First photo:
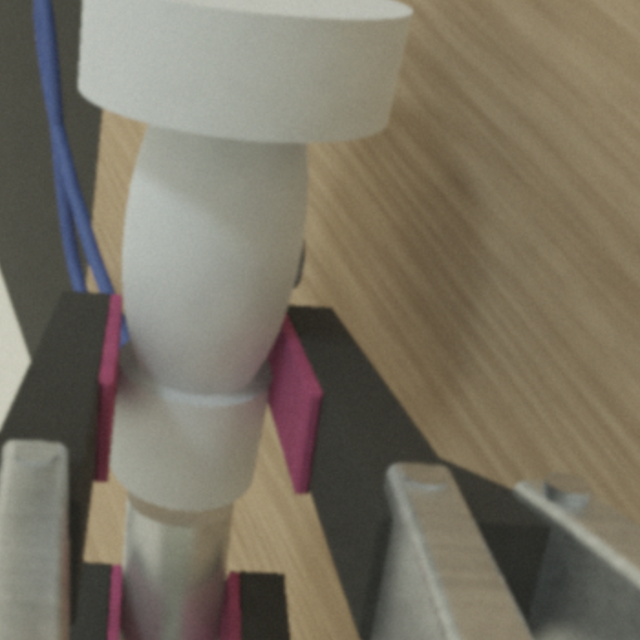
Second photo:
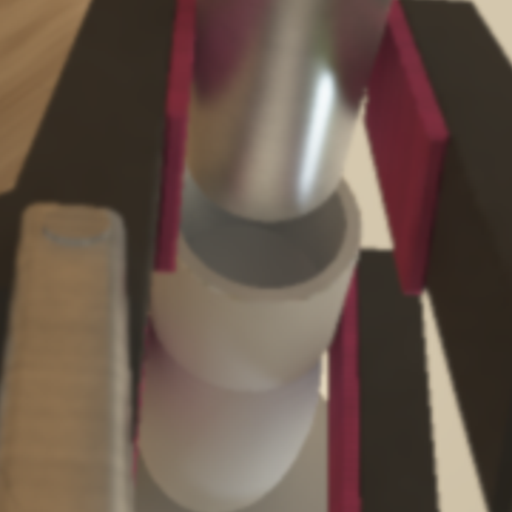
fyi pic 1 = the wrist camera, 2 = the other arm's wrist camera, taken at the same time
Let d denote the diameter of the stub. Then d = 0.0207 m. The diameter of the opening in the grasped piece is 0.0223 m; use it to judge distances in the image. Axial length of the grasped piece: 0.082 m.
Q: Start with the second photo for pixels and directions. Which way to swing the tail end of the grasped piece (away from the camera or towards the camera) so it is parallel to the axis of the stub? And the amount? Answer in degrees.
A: Away, 8 deg
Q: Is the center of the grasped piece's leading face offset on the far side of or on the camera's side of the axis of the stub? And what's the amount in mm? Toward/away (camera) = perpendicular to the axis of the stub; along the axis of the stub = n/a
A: Camera's side, 4 mm
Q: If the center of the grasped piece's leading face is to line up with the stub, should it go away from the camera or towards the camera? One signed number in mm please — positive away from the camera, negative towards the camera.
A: 4
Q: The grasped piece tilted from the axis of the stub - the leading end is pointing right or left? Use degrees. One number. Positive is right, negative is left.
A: 1
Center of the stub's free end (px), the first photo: [180, 496]
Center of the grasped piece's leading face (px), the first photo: [181, 463]
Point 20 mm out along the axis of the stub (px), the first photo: [189, 402]
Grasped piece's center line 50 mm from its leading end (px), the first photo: [217, 207]
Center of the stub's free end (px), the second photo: [264, 147]
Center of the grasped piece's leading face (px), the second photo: [262, 214]
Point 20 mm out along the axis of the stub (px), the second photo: [250, 220]
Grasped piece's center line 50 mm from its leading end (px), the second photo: [221, 402]
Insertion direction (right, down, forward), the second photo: [0.06, -0.61, -0.79]
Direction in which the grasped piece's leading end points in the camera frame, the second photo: [0.09, -0.71, -0.69]
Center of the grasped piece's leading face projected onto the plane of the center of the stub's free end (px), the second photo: [269, 178]
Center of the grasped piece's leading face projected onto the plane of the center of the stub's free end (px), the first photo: [177, 508]
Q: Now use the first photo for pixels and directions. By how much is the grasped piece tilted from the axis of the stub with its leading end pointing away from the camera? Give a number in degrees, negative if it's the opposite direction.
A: 8
